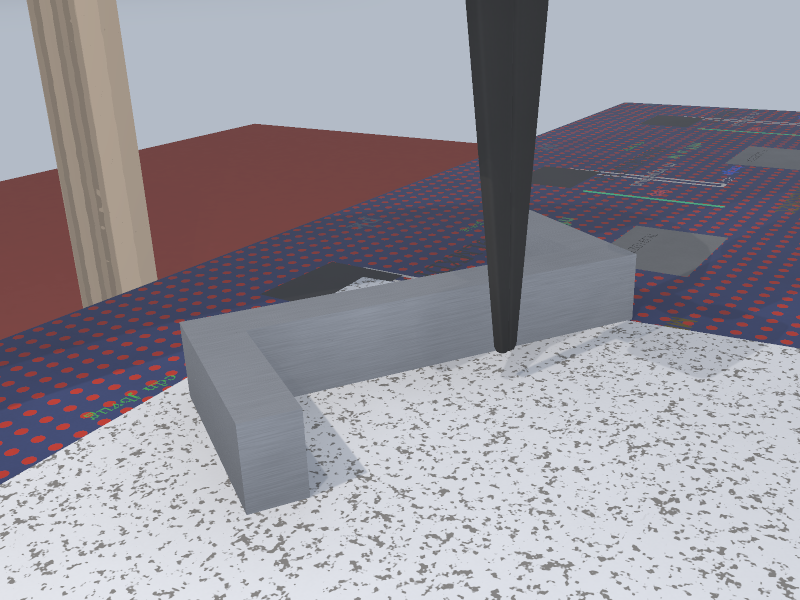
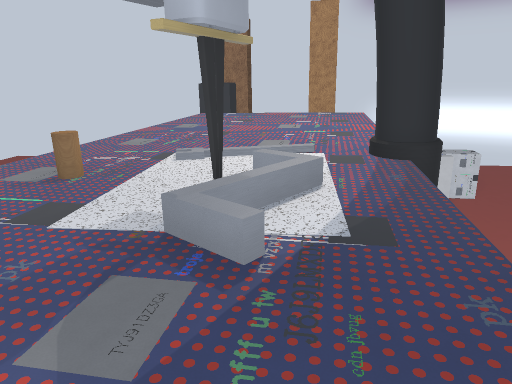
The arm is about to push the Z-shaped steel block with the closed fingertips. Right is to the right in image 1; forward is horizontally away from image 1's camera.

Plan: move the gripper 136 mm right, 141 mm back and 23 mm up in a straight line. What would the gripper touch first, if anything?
Nothing
